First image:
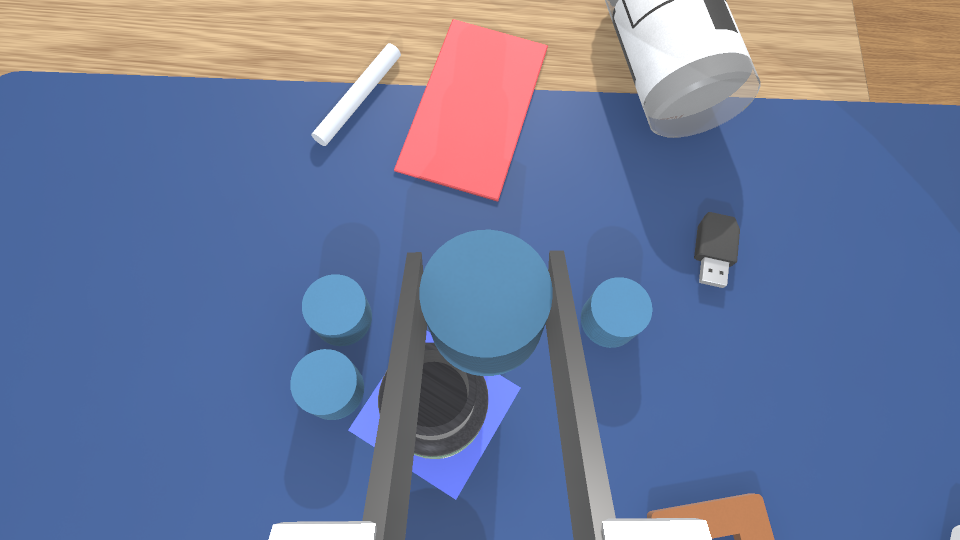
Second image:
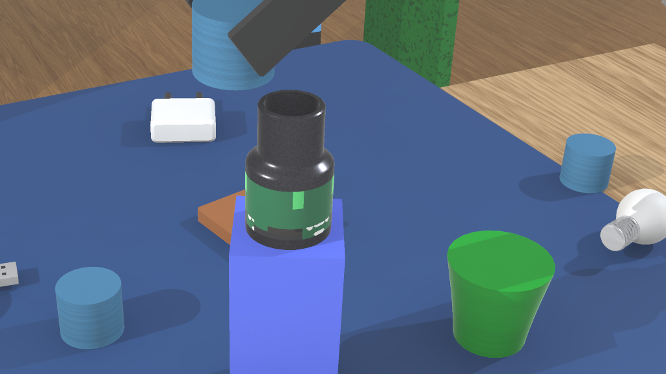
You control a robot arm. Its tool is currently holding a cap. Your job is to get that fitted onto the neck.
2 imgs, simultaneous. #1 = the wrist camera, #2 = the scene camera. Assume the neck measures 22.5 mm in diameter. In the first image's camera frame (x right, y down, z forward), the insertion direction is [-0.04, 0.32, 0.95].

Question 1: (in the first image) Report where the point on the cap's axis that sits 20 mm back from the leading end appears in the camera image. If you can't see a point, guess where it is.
(486, 296)
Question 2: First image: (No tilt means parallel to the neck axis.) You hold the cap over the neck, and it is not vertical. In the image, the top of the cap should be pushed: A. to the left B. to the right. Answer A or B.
B
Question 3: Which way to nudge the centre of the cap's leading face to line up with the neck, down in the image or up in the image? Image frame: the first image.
Down
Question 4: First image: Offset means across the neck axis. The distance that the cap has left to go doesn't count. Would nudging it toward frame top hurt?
Yes
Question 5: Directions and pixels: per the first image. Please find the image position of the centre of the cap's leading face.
(486, 319)
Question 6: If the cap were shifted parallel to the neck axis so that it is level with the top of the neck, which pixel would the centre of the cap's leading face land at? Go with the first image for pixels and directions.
(484, 328)
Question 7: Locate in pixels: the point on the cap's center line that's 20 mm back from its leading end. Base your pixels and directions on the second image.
(234, 15)
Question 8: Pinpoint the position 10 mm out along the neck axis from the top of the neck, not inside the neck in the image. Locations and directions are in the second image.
(292, 75)
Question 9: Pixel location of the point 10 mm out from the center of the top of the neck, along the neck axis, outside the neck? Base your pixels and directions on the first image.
(429, 381)
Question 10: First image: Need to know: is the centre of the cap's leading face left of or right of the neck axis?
Right
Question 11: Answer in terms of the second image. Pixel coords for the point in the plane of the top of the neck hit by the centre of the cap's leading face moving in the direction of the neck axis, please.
(233, 97)
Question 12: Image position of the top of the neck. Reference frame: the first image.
(430, 387)
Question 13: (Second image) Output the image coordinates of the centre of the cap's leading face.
(233, 72)
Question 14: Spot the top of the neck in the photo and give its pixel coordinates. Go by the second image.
(291, 103)
